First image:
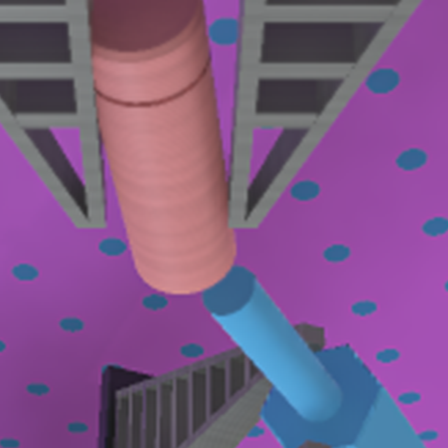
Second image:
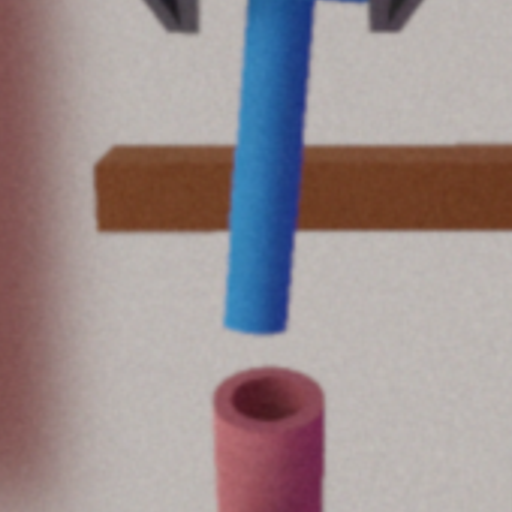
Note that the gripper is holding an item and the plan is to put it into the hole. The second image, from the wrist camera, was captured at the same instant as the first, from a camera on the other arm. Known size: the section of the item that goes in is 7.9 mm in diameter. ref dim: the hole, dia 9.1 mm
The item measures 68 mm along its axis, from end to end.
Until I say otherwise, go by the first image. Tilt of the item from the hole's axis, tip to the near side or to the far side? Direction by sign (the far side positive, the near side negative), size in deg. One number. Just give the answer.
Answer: -3
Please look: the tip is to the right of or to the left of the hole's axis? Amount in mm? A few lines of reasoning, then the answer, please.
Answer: Tip at (228, 290), hole at (184, 252)
Gap along the axis ≈ 7.0 mm
Pushed straight in, it lands at (223, 258)
Its miss has a component of 36.7 px right
Scale that way ≈ 7.49 px/mm
Offset = 36.7 / 7.49 = 4.9 mm
Answer: right, 4.9 mm
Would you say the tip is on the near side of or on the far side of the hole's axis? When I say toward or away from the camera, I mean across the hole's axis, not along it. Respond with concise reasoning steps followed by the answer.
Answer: The first image: tip at (228, 290), hole at (184, 252)
The second image: tip at (255, 326), hole at (268, 398)
Let g be the gap along the axis, d the offset away from the first image's camera, and s the offset to the right in the first image
s ≈ 4.9 mm
In the first image it looks 6.3 mm out along the axis: 0.63 g - 0.78 d + 0.02 s = 6.3
In the second image it looks -1.5 mm across the axis (right is positive): 0.99 d + 0.16 s = -1.5
Solving: g = 7.0 mm, d = -2.3 mm
Answer: near side
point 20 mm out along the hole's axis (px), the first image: (201, 335)
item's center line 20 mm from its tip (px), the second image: (268, 162)
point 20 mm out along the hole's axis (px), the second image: (266, 254)
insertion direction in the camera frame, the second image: [0.00, 0.84, 0.54]
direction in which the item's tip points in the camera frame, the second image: [-0.09, 0.96, 0.25]
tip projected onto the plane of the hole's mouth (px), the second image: (256, 374)
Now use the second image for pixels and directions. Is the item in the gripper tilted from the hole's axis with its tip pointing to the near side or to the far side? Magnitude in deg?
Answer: near side, 18 degrees
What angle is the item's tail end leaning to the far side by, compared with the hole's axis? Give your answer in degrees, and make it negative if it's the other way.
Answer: +18
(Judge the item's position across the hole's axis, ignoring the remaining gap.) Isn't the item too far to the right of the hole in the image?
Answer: No
